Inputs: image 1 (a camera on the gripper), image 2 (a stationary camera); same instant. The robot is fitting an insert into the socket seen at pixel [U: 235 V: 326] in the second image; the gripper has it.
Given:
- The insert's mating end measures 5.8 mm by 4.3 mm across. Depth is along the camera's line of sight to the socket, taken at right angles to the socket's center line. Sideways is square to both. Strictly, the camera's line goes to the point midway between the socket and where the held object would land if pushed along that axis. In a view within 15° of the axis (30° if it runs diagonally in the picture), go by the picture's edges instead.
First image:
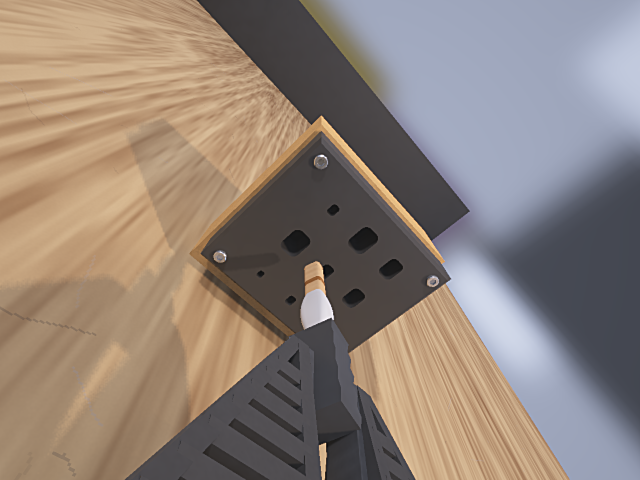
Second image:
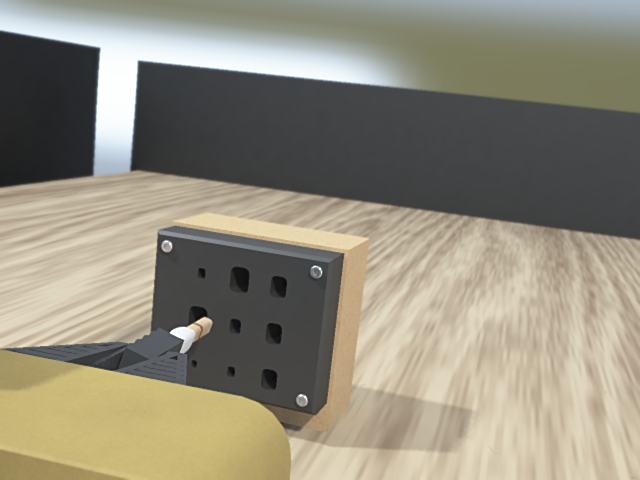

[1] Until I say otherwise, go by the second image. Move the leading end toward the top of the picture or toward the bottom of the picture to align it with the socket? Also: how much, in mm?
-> down, 5.9 mm
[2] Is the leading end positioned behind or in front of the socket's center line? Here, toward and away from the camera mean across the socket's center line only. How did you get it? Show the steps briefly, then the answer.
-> The second image: leading end at (205, 325), socket at (235, 326)
The first image: leading end at (313, 268), socket at (325, 271)
Let g be the gap along the axis, d the offset away from the second image's camera, and s the offset downward in the second image
s ≈ -5.9 mm
In the second image it looks 9.1 mm out along the axis: 0.45 g + 0.89 d + 0.02 s = 9.1
In the first image it looks -1.2 mm out along the axis: 0.48 g - 0.17 d + 0.86 s = -1.2
Solving: g = 10.0 mm, d = 5.3 mm
Final answer: behind
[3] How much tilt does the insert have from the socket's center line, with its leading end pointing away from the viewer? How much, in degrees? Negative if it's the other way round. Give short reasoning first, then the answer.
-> Leading end at (205, 325)
30 mm back along its center line: (173, 344)
If it were straight, that would be at (168, 345)
The difference has a component of 4.5 px toward the viewer
At about 2.58 px/mm, that's 4.5 / 2.58 = 1.7 mm
Its back end leans asin(1.7 / 30) = 3° that way, so its leading end points away from the viewer
Final answer: 3
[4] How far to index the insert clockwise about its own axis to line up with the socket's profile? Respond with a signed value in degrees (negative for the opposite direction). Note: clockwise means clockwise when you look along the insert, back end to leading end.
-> -16
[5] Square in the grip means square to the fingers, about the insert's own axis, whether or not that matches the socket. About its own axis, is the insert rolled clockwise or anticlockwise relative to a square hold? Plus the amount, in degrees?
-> clockwise, 17°
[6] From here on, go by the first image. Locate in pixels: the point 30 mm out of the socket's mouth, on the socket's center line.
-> (326, 320)
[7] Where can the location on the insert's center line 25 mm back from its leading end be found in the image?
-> (316, 313)
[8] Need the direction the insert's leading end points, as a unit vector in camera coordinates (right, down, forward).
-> [-0.05, -0.43, 0.90]
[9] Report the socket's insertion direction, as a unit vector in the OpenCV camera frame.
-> [0.00, -0.40, 0.92]
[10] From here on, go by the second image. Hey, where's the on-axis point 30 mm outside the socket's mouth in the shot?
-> (201, 346)
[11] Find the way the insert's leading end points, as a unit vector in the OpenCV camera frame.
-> [0.24, -0.14, 0.96]
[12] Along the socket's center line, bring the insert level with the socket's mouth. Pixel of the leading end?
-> (216, 319)
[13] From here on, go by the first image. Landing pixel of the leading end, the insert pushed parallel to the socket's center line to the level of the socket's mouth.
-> (313, 255)
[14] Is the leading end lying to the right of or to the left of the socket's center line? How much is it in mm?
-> left, 4.3 mm
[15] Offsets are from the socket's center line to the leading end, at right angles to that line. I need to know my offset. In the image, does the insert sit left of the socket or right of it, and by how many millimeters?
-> Left of it, 4.3 mm
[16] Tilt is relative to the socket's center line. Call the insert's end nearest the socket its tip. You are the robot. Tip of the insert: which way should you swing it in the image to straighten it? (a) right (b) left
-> a
